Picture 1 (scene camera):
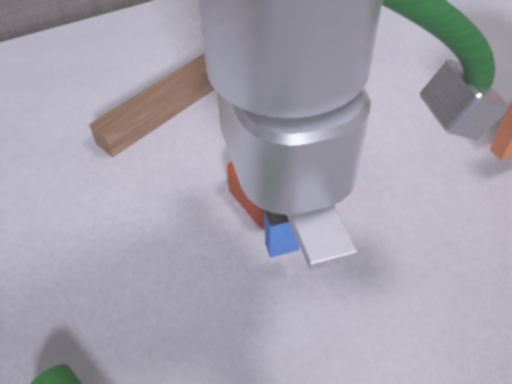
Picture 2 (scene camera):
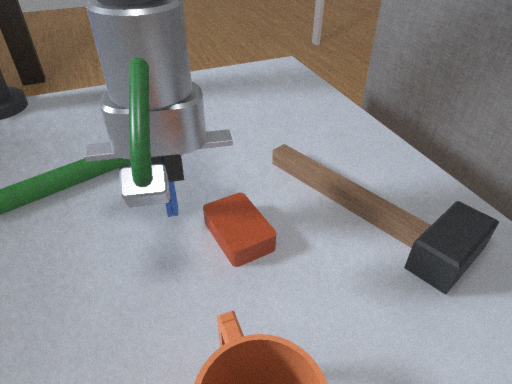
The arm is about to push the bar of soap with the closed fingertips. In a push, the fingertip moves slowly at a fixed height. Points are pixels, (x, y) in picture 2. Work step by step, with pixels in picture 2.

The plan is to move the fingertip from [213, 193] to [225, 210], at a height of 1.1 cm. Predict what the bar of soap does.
Center of mass: [238, 227]
The line of the push goes through the center of mass.
That leaves almost no lever to turn it.
Answer: It slides along with almost no turn.
